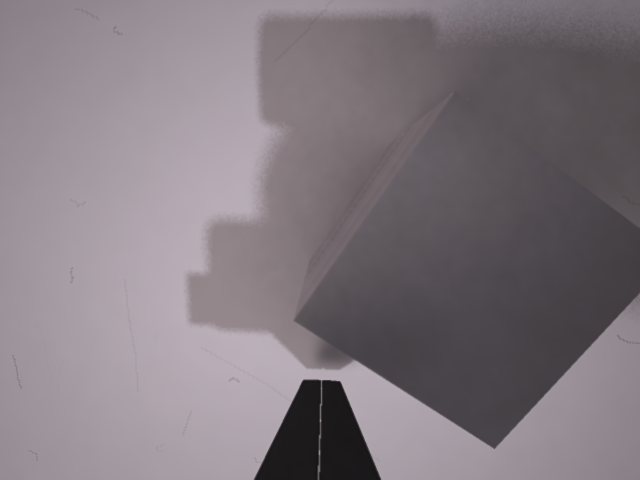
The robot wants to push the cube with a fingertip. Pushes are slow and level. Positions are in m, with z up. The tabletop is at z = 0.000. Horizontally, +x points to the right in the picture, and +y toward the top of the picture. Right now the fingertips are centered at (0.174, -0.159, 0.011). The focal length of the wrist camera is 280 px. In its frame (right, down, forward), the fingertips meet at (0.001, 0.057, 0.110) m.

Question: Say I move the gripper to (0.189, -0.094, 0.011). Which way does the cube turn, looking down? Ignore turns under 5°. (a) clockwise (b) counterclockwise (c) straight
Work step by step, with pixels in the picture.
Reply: The push goes from (321, 386) to (365, 222).
In the picture, it goes mostly up.
The center of mass is at (429, 258). Projected to the push's height, it's at (413, 248).
The push's line passes left of the center of mass.
Pushing up, left of the center of mass, turns it clockwise.
Answer: a

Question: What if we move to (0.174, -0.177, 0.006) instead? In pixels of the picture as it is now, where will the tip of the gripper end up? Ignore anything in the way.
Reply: (322, 416)

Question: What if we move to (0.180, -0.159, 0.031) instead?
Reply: (337, 428)
